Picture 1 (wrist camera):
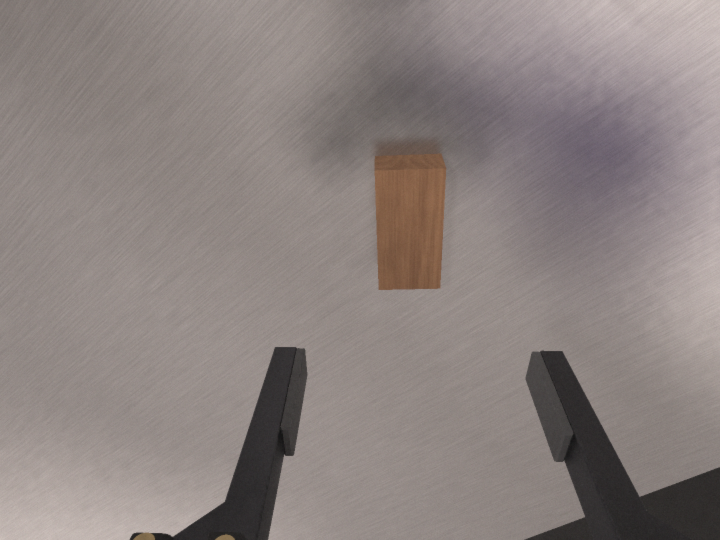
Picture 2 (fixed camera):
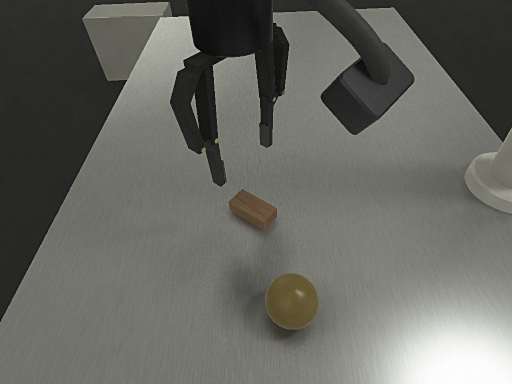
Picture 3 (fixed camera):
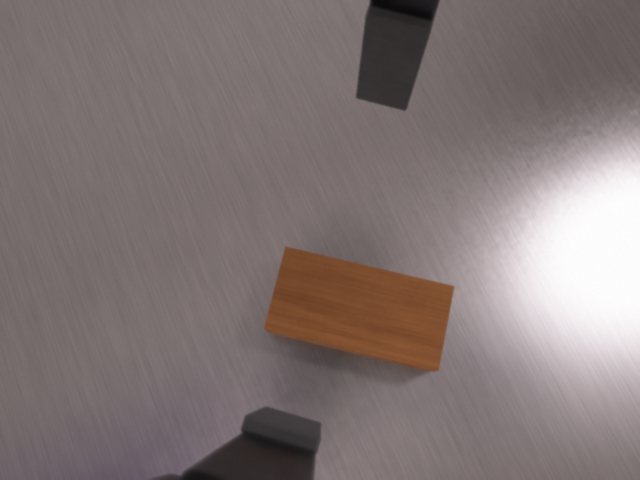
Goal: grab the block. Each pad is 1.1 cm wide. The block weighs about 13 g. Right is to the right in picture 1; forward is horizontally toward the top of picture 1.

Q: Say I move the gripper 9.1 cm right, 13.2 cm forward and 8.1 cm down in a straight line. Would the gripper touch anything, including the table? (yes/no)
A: yes
